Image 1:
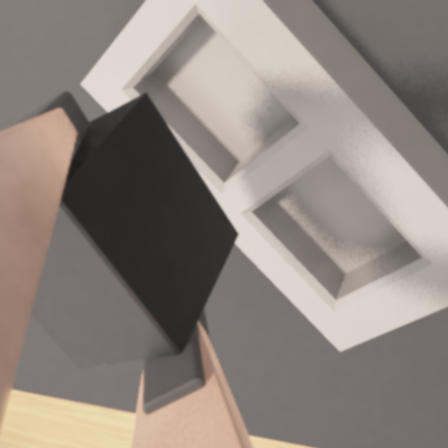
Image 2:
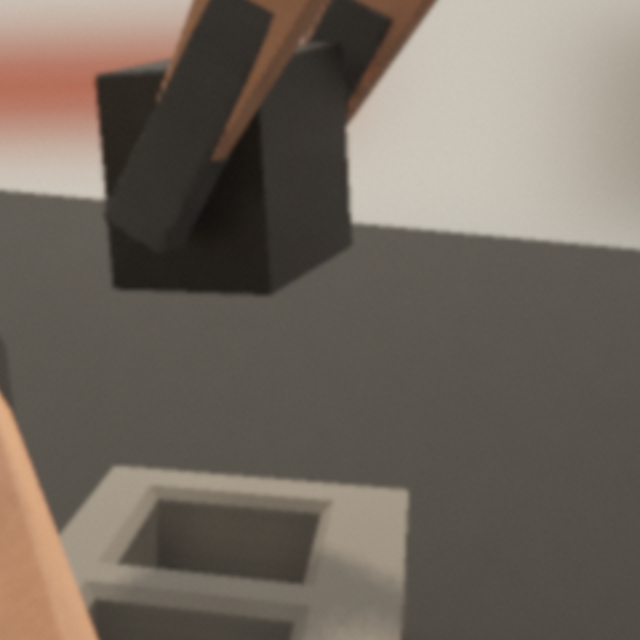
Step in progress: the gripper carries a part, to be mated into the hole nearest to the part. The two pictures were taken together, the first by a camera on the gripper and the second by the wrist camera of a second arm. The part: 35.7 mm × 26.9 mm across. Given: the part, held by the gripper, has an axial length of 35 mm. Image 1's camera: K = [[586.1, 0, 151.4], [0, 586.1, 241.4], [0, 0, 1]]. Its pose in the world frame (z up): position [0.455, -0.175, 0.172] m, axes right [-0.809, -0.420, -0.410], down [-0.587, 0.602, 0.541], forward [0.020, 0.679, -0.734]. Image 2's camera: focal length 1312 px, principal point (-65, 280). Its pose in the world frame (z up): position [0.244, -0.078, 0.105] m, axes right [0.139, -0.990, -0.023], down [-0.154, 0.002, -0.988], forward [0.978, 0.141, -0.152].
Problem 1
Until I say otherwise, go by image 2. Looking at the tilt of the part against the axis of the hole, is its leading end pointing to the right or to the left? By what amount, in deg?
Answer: right, 4.4 deg
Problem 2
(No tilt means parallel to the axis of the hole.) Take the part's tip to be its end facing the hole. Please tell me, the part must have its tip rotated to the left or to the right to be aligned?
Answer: To the left.
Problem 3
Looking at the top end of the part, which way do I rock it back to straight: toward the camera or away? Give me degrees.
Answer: Away from the camera, 3.9°
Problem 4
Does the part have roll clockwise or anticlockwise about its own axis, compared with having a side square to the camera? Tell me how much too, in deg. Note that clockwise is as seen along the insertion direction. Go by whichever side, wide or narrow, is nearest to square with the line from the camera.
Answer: clockwise, 24.5 deg
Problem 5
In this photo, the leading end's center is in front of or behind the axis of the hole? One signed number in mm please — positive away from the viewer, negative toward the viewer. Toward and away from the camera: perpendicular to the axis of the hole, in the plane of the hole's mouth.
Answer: -1.2
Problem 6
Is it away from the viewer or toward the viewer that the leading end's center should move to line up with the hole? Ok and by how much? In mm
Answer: away, 1.2 mm
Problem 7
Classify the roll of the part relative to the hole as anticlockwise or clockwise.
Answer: clockwise
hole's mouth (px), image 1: (210, 107)
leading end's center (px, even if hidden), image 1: (147, 184)
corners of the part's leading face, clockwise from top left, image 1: (60, 139), (146, 94), (236, 231), (147, 256)
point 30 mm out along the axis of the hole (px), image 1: (167, 154)
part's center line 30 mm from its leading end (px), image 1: (81, 277)
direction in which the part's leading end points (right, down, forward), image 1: [0.39, -0.62, 0.68]
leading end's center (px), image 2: (236, 268)
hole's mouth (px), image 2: (222, 529)
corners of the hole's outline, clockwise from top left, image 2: (158, 488), (321, 503), (302, 579), (112, 559)
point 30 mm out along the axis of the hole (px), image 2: (224, 359)
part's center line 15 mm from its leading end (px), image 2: (230, 179)
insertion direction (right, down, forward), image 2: [0.02, 0.99, 0.15]
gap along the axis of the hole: 45.9 mm
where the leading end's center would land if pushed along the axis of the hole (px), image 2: (233, 532)
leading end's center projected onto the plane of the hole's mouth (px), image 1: (217, 105)
